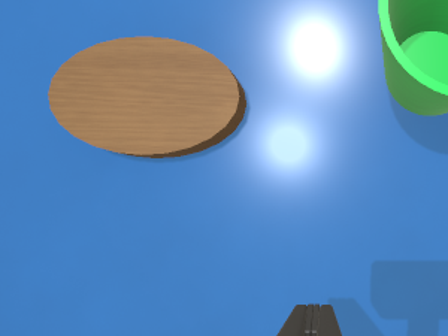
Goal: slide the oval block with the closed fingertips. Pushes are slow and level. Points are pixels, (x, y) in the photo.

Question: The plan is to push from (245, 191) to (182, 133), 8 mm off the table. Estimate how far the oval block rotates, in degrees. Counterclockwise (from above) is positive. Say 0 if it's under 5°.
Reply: 0
